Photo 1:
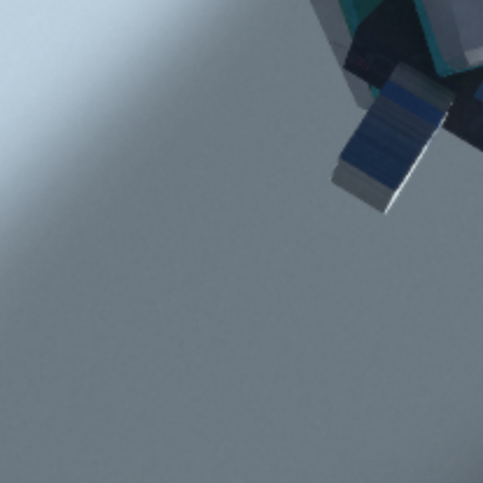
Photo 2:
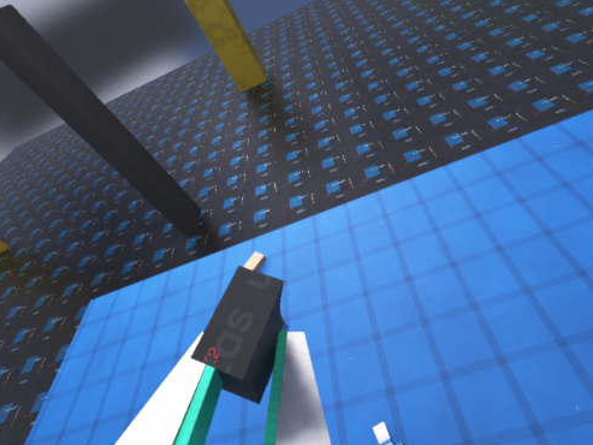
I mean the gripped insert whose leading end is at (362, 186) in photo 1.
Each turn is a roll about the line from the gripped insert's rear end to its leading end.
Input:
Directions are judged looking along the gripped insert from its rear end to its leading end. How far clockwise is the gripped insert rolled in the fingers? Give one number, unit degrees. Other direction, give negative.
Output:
19
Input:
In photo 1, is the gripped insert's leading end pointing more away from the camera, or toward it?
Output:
toward
